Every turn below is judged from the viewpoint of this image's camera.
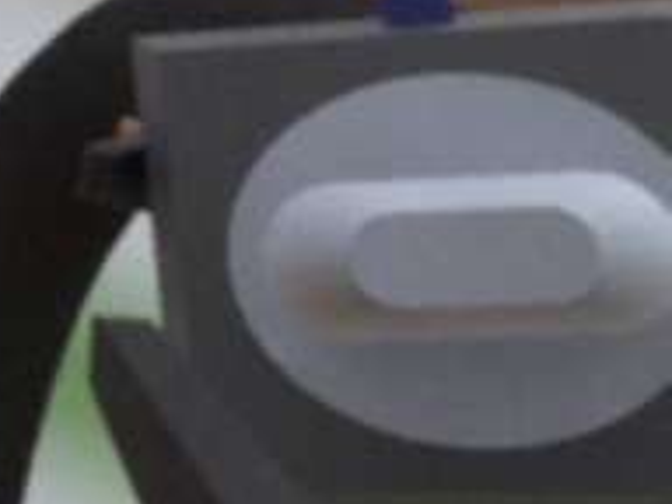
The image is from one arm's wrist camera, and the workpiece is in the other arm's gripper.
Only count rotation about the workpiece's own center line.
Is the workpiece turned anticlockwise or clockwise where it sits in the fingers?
Anticlockwise
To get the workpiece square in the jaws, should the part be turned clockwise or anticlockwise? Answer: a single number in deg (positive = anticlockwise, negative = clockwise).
-15.2
